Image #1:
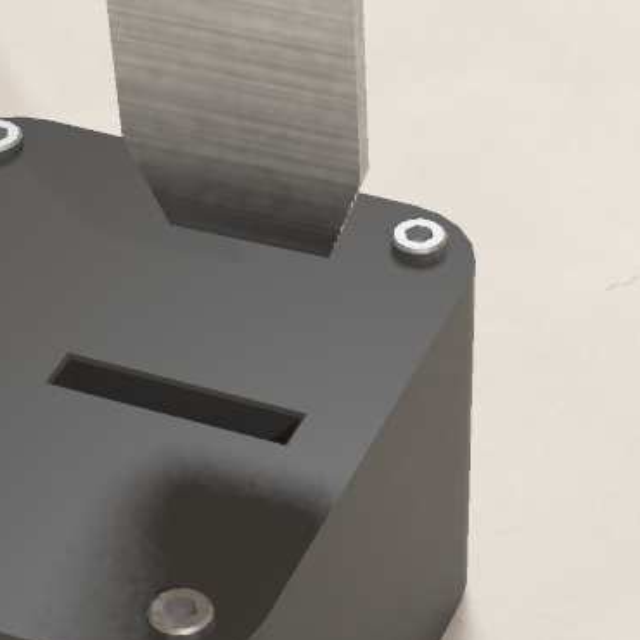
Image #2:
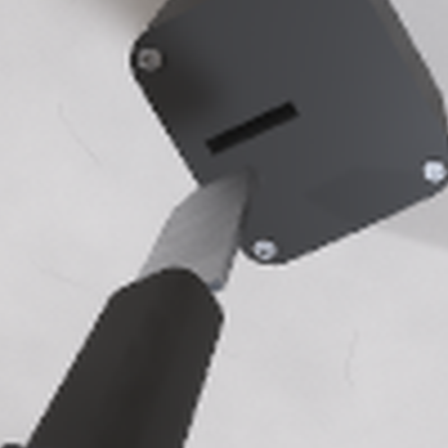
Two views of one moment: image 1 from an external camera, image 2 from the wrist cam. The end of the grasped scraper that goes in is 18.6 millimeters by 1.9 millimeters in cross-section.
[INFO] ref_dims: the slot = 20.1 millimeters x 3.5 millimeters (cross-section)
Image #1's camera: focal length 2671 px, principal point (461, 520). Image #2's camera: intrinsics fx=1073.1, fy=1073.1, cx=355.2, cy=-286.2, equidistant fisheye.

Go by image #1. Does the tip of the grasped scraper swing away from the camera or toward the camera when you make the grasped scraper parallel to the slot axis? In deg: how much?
Toward, 2.4°

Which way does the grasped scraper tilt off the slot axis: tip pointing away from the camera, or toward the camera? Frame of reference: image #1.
Away

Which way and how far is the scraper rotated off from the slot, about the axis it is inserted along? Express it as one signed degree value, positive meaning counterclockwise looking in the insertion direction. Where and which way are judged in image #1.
+1.9°

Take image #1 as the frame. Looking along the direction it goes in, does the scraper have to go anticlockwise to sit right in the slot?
No

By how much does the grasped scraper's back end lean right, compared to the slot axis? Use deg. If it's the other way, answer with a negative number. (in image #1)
-1.4

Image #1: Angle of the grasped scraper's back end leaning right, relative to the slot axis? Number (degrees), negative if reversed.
-1.4

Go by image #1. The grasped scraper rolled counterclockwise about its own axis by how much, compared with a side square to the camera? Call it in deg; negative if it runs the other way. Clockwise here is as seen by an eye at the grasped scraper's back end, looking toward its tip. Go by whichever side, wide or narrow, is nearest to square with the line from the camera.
-24.2
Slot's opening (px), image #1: (175, 398)
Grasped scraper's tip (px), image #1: (250, 237)
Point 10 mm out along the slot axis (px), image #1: (168, 297)
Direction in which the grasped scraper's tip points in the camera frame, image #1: [0.00, 0.70, 0.71]
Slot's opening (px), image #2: (251, 128)
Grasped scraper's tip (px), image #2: (222, 179)
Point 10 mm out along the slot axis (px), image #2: (246, 146)
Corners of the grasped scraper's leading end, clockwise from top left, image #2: (193, 191), (249, 163), (252, 167), (196, 195)
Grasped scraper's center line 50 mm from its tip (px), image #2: (174, 292)
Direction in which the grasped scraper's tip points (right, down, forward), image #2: [0.03, 0.07, 1.00]
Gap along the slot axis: 15.5 mm
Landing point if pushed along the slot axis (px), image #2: (232, 150)
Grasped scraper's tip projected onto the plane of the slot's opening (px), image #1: (257, 396)

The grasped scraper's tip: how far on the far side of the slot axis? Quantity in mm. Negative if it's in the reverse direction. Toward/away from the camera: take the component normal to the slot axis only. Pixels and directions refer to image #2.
6.0

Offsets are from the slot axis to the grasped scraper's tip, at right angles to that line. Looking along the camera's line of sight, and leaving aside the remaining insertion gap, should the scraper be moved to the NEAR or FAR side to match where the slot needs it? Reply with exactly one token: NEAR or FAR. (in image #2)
NEAR
